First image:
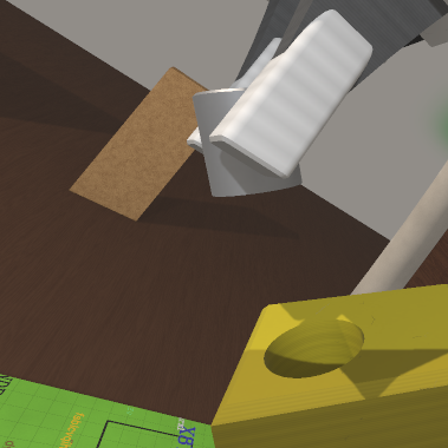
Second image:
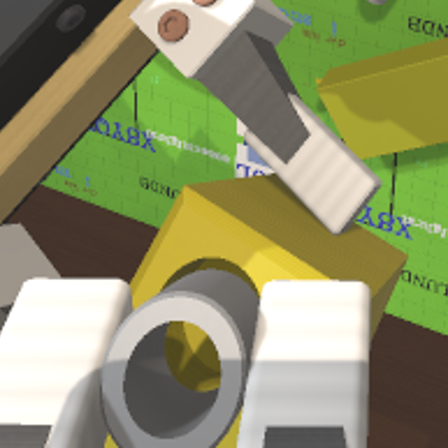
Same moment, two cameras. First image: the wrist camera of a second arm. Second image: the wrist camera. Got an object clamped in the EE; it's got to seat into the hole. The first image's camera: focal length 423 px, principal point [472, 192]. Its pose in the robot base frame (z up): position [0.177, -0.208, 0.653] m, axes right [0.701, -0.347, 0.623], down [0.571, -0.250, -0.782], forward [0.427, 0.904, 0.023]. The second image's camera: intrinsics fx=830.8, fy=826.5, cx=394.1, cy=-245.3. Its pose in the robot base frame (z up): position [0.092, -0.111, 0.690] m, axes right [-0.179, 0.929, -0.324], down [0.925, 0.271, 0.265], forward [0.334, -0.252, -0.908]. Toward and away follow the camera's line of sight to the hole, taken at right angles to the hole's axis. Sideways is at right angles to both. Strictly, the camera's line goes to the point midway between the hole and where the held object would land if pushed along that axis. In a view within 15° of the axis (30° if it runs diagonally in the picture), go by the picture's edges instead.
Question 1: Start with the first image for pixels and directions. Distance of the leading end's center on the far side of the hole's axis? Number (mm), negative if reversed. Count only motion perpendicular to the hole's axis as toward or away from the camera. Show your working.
The first image: leading end at [259, 188], hole at [315, 345]
The second image: leading end at [205, 341], hole at [206, 325]
Let g be the gap along the axis, d the offset away from the first image's camera, and s the offset to the right in the first image
s ≈ -5.2 mm
In the first image it looks 25.8 mm out along the axis: 0.84 g + 0.55 d + 0.02 s = 25.8
In the second image it looks 0.6 mm out along the axis: 0.34 g - 0.68 d + 0.65 s = 0.6
Solving: g = 26.1 mm, d = 7.2 mm
=> 7.2

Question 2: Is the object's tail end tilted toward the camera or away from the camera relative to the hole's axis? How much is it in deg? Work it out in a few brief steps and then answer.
If it were straight, the object would be seen about 77° from end-on
It's seen about 84° from end-on
Its tail end leans 84 - 77 = 7° away from the camera, so its leading end points toward the camera
=> Away, 7 degrees
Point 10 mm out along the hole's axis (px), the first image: [309, 292]
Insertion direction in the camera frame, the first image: [0.01, 0.96, 0.27]
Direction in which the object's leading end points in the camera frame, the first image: [0.09, 0.98, 0.17]
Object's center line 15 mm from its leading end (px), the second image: [172, 377]
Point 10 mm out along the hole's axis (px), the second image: [180, 341]
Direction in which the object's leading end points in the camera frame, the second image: [-0.01, 0.43, 0.90]
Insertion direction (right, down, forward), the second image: [0.12, 0.42, 0.90]
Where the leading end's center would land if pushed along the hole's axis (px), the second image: [269, 299]
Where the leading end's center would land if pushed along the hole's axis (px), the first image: [280, 330]
